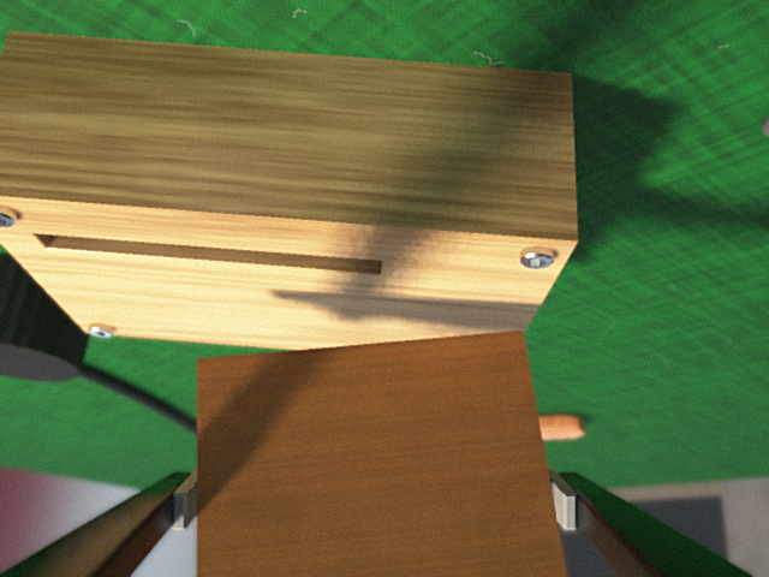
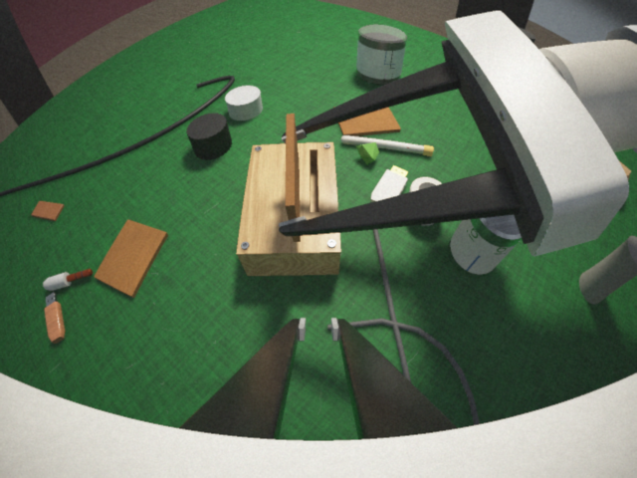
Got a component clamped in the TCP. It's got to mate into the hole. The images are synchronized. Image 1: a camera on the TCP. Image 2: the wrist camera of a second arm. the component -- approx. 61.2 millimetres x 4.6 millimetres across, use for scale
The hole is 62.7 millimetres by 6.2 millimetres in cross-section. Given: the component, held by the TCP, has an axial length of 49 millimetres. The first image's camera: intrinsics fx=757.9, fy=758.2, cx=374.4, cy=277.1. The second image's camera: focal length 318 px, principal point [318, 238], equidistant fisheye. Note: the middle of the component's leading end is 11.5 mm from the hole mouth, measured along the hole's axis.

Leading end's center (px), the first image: [361, 347]
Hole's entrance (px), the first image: [210, 255]
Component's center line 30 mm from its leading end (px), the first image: [376, 511]
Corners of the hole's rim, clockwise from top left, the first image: [33, 233], [381, 261], [380, 275], [46, 249]
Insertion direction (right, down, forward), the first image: [0.08, -0.91, 0.41]
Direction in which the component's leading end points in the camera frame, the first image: [-0.09, -0.91, 0.41]
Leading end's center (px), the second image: [296, 199]
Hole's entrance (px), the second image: [313, 178]
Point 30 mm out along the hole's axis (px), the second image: [312, 148]
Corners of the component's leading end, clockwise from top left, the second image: [292, 161], [299, 161], [300, 242], [293, 242]
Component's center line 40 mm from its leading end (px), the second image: [291, 164]
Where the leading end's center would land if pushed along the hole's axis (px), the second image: [297, 209]
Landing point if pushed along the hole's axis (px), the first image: [366, 292]

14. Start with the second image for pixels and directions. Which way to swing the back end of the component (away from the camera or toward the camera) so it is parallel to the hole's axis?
Away

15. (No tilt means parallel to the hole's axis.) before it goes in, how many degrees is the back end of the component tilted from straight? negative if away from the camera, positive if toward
+10°

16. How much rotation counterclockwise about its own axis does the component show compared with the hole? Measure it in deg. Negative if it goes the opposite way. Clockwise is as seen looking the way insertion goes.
1

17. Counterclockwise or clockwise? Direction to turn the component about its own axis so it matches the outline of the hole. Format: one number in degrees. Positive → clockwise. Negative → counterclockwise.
1

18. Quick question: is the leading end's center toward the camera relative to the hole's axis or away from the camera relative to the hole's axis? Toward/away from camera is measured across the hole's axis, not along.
Toward

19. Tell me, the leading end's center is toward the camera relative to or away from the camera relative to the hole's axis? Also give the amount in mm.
Toward, 28.0 mm

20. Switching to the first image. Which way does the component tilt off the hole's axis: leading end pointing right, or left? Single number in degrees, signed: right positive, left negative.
-10

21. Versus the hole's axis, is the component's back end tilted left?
No
